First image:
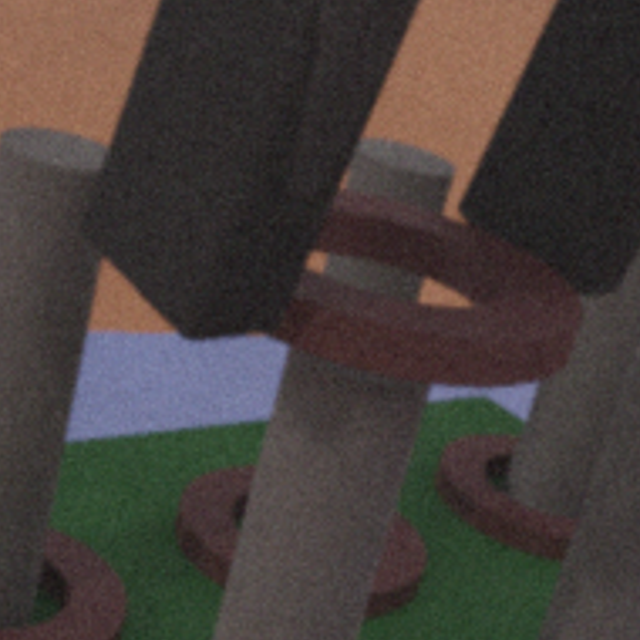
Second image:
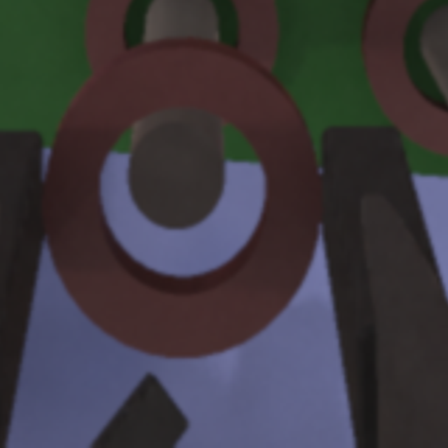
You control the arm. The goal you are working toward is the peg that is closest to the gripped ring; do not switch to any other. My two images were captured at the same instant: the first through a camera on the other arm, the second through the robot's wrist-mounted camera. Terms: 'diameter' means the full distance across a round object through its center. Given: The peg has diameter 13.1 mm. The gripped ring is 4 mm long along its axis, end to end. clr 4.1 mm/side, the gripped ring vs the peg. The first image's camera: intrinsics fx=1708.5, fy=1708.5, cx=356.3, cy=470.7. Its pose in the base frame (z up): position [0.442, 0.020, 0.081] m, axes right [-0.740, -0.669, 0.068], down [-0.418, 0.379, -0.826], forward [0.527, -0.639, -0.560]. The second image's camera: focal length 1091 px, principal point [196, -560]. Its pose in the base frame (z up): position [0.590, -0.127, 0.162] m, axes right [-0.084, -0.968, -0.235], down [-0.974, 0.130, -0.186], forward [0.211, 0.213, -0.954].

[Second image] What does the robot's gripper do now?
It's lined up and straight, so push it straight on.
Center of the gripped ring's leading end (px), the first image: [375, 300]
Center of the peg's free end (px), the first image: [363, 354]
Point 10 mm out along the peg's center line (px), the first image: [392, 248]
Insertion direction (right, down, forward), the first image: [-0.25, 0.88, 0.41]
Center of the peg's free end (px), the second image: [176, 175]
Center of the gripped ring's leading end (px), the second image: [182, 183]
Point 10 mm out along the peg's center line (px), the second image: [175, 214]
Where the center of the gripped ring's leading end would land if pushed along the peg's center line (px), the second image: [183, 166]
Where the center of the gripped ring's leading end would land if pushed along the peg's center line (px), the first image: [361, 347]
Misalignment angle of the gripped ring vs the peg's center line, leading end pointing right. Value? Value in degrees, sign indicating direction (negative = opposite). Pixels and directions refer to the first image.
0.3
